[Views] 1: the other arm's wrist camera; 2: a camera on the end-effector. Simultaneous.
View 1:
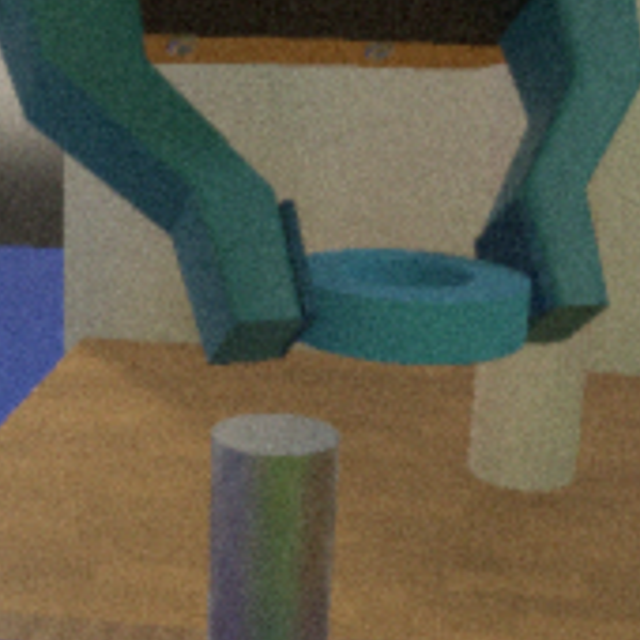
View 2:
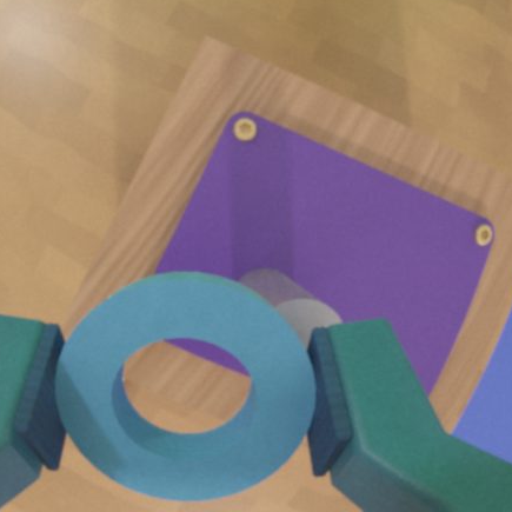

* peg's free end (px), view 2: (298, 345)
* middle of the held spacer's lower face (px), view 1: (404, 331)
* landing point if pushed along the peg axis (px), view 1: (397, 420)
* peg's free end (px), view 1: (276, 433)
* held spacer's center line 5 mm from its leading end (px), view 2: (184, 393)
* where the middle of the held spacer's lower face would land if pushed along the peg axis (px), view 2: (189, 354)
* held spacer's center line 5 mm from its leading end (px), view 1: (406, 295)
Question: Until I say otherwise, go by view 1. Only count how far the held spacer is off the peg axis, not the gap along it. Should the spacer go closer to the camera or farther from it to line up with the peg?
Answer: Closer
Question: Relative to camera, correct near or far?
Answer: Near
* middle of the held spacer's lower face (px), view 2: (186, 380)
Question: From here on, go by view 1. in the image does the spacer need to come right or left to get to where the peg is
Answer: left
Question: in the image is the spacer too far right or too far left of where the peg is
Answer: too far right
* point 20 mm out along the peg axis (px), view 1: (282, 284)
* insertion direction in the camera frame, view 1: [-0.04, 0.95, 0.32]
